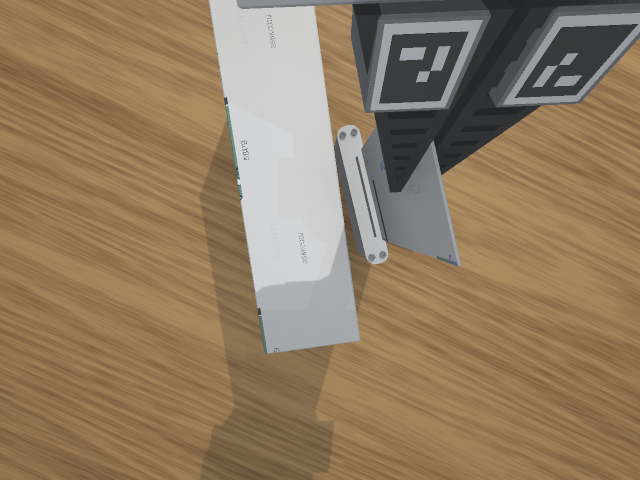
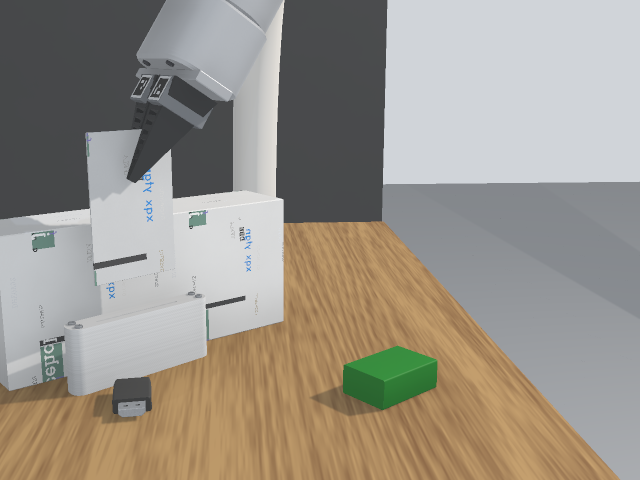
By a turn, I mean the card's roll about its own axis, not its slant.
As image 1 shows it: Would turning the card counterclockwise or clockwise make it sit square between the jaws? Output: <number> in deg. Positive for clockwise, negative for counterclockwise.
11
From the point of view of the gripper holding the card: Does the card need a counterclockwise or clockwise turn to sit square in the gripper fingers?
clockwise
